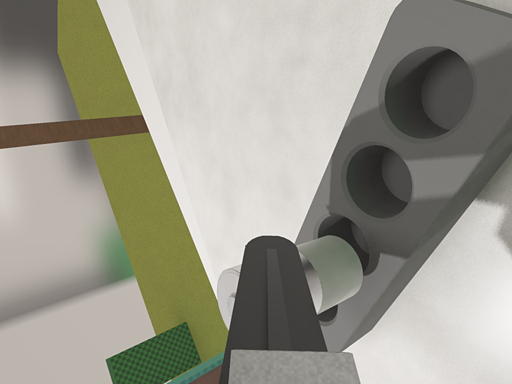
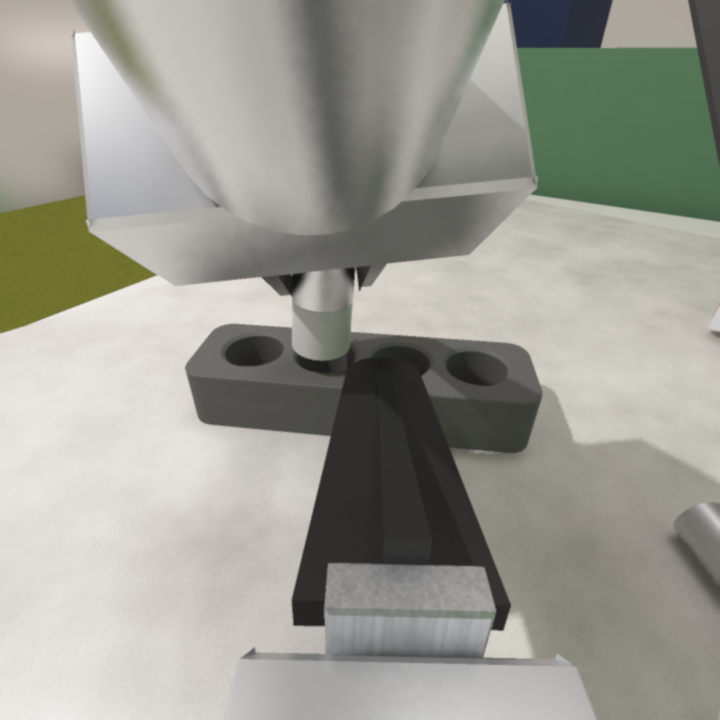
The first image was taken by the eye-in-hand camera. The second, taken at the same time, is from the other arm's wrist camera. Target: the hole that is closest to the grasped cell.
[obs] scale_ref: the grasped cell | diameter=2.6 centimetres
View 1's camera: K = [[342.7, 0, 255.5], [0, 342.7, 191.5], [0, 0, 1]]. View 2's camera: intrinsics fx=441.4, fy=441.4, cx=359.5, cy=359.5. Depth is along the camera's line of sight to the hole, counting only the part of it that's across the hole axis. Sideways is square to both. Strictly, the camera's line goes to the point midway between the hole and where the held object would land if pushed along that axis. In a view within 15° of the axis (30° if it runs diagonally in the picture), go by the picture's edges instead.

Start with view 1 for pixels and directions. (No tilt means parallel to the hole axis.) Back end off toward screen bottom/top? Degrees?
Toward screen top, 3°
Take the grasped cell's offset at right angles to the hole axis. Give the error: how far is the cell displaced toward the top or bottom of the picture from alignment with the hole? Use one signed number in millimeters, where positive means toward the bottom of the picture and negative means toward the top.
+6.4 mm
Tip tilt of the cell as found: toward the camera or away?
As found, the tip is tilted 3° away from the camera.
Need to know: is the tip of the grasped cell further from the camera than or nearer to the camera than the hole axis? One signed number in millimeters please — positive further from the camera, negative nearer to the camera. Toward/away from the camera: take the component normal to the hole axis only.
-2.3
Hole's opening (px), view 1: (339, 247)
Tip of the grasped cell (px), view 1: (336, 266)
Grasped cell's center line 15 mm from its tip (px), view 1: (311, 276)
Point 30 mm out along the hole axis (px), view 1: (289, 270)
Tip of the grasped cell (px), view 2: (321, 345)
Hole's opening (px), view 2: (325, 353)
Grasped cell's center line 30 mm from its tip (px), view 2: (323, 283)
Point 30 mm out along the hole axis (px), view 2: (323, 296)
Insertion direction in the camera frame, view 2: [-0.01, 0.83, 0.56]
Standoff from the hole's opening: 9.1 mm
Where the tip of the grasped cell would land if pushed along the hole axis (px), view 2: (321, 361)
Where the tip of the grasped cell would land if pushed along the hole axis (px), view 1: (350, 259)
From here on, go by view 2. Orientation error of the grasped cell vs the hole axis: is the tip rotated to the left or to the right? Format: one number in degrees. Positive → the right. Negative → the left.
-4
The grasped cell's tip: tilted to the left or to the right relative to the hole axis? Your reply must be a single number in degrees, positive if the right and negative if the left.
-4
